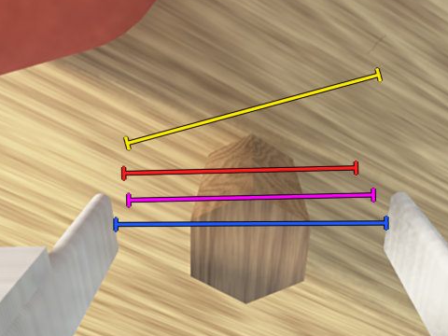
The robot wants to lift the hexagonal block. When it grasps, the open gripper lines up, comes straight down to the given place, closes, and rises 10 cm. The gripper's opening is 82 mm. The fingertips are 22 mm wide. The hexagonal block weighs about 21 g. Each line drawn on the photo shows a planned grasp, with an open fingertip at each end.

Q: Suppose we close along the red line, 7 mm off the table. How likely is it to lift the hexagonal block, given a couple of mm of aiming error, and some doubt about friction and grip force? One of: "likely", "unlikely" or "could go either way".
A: likely
